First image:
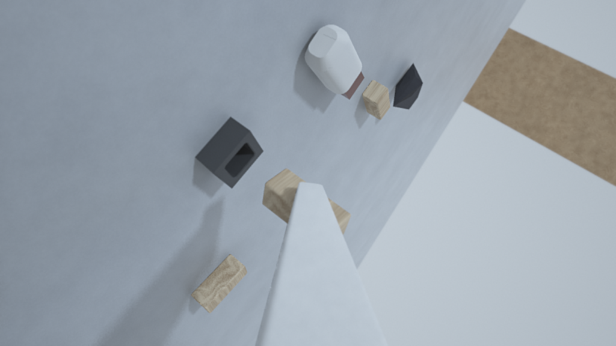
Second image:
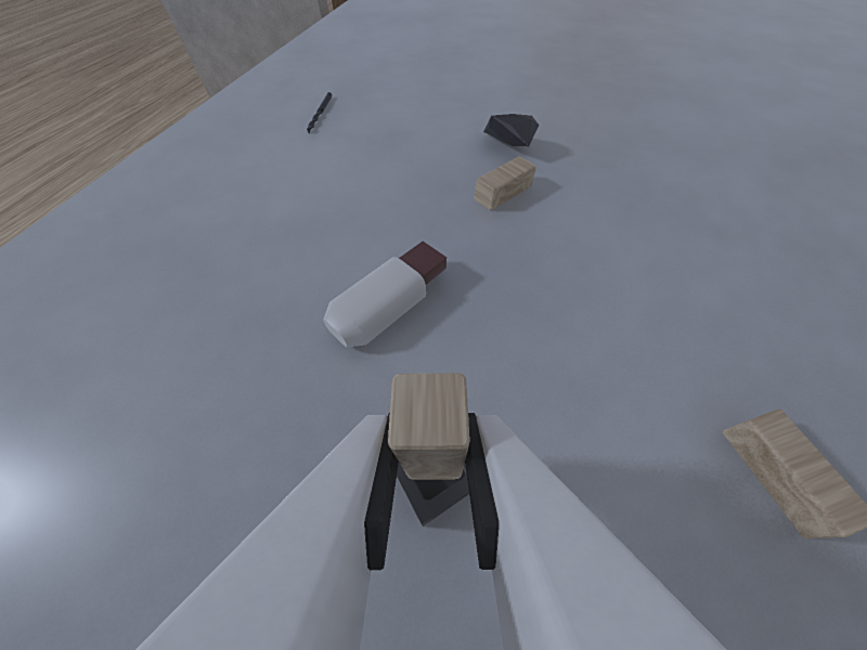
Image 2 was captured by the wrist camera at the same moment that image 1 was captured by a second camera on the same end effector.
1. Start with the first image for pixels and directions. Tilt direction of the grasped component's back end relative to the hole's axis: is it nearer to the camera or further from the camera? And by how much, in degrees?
2 deg nearer
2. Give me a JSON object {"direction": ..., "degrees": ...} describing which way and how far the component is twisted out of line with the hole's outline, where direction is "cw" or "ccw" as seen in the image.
{"direction": "cw", "degrees": 31}
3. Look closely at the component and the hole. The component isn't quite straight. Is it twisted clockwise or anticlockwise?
clockwise
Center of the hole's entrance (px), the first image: (240,161)
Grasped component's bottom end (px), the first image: (274,185)
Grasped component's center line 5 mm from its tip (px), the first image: (283,193)
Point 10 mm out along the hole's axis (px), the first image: (258,174)
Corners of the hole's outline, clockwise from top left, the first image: (246,141), (255,154), (235,179), (224,168)
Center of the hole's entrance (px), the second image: (434,466)
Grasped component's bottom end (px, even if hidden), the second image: (434,450)
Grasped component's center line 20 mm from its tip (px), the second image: (431,427)
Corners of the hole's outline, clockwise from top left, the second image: (402,458), (441,433), (467,474), (426,502)
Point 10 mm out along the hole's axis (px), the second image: (434,458)
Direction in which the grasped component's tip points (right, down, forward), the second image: [0.03, 0.53, 0.84]
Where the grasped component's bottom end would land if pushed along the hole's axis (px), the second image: (434,465)
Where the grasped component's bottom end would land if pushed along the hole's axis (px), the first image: (240,160)
